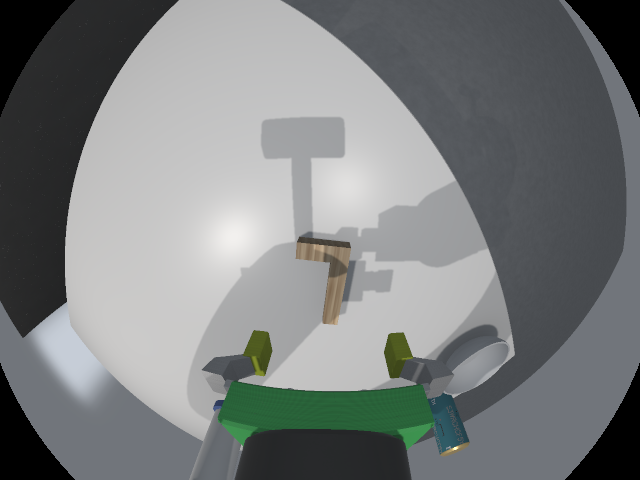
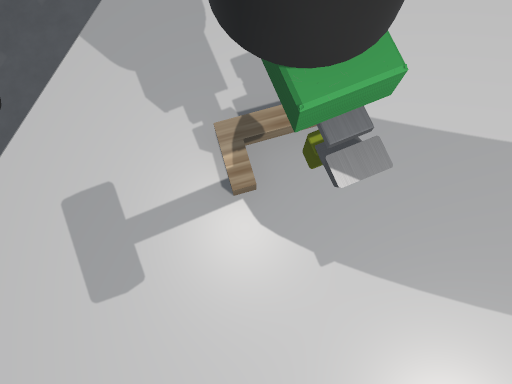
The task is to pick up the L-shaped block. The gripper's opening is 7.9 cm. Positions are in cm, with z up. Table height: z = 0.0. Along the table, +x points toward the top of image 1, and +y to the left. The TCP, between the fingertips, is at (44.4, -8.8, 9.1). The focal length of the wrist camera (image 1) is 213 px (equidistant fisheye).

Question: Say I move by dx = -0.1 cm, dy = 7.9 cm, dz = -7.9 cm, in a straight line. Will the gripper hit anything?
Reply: No.

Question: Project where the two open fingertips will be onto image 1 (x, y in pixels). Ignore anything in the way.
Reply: (219, 280) and (289, 285)

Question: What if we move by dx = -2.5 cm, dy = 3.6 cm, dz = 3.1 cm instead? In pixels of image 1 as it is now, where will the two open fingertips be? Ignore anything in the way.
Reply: (219, 387) and (332, 402)

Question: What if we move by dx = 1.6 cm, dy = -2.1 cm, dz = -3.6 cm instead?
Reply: (305, 296) and (404, 295)

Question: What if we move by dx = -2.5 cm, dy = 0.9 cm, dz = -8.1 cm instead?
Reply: (283, 303) and (357, 305)

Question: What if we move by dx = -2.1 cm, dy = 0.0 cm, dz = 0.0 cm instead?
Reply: (274, 360) and (380, 362)

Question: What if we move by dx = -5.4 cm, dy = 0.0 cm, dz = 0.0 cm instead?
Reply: (280, 382) and (373, 384)

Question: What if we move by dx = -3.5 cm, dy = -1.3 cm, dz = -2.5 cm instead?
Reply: (296, 349) and (387, 349)

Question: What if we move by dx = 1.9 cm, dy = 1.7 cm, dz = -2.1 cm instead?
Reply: (252, 300) and (361, 304)

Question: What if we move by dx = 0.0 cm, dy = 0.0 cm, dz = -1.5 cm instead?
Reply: (275, 327) and (381, 328)
